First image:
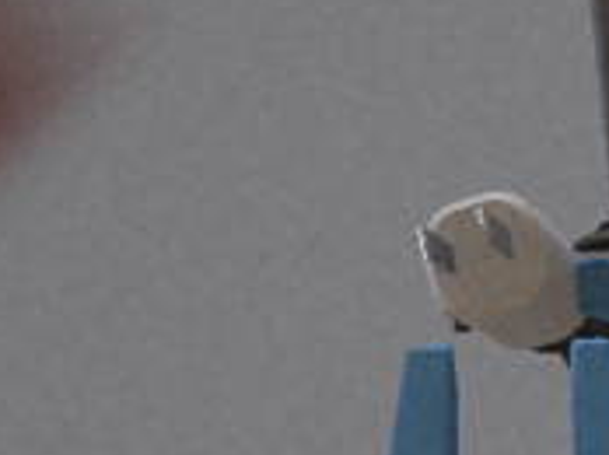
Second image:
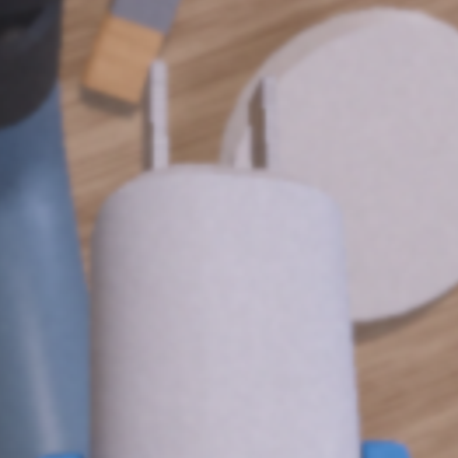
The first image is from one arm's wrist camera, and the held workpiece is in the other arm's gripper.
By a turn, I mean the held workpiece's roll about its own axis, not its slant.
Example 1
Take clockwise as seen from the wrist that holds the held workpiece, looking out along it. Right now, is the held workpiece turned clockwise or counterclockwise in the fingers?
clockwise

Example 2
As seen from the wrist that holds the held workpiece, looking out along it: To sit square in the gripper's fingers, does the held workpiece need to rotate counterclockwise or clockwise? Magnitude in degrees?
15° counterclockwise
